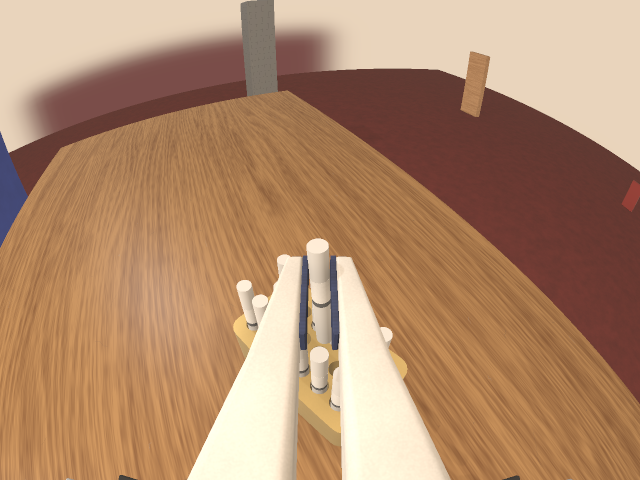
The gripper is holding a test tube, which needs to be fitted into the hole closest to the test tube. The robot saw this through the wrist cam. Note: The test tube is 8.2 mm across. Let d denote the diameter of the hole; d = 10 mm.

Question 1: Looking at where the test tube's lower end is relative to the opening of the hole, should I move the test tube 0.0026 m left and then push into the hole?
Not yet. Tilt the test tube's upper end 2.9 degrees right, pivoting on its bottom. Then make that move, and push it straight in.
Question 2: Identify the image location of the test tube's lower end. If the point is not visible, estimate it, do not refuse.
(324, 338)
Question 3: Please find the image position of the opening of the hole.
(319, 353)
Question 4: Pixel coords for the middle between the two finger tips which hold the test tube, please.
(319, 264)
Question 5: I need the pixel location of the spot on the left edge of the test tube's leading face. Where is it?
(317, 338)
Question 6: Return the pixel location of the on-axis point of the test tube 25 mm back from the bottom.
(322, 309)
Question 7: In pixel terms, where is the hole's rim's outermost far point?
(319, 346)
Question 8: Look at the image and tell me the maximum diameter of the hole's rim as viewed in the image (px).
18
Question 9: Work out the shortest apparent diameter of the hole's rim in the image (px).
15
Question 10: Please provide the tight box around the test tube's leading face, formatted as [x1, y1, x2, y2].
[317, 332, 331, 344]
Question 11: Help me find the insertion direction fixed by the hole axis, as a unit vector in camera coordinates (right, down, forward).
[0.00, 0.75, 0.66]
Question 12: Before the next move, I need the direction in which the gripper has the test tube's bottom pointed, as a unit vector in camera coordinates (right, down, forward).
[0.05, 0.75, 0.66]
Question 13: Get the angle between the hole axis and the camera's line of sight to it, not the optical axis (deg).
28.4
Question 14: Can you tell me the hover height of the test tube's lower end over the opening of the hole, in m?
0.0169
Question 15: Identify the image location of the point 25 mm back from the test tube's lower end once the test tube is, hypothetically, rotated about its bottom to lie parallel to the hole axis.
(325, 309)
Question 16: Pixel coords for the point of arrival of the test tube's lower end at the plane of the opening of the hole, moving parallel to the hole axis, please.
(324, 353)
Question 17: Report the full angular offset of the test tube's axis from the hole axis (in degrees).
2.9
